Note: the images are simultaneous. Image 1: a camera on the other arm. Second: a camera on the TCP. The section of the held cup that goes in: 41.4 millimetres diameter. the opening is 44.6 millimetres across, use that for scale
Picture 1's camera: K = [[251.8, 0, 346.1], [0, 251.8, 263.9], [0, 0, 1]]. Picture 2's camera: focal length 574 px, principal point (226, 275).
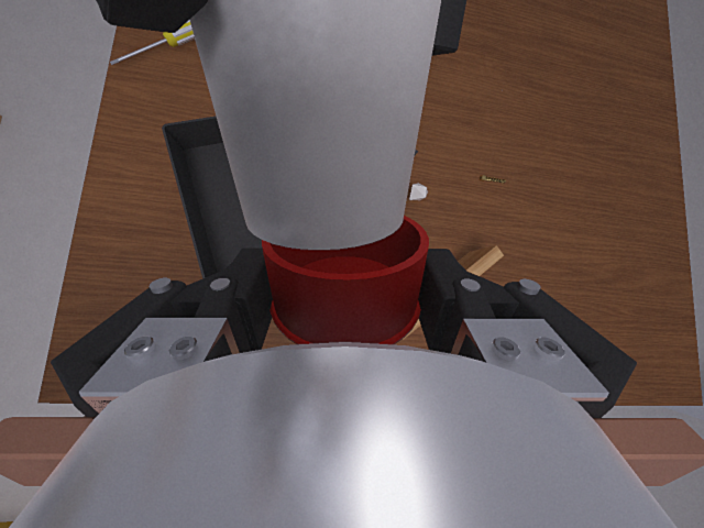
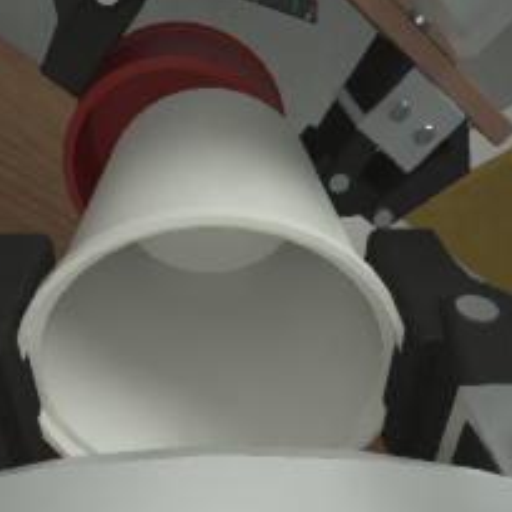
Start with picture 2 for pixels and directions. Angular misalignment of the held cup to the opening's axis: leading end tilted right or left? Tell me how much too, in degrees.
0°

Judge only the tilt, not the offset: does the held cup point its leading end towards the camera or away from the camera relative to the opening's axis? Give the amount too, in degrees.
0°

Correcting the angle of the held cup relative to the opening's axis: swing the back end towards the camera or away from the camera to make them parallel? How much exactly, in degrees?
0°

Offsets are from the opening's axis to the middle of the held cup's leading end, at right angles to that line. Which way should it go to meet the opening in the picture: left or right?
Left

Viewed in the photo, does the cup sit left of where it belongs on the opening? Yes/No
No

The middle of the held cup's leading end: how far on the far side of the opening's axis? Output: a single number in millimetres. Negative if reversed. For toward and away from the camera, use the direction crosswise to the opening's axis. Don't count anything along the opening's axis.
-0.5

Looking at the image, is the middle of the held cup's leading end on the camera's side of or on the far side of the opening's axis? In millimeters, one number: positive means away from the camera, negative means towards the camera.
-0.5
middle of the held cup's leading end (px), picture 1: (326, 212)
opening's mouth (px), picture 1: (345, 231)
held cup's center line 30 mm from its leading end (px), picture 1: (319, 75)
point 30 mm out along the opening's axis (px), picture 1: (345, 118)
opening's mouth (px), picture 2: (178, 174)
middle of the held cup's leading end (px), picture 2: (210, 190)
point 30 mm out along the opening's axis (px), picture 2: (171, 248)
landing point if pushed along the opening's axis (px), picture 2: (210, 174)
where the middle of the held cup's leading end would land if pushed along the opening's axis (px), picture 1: (327, 238)
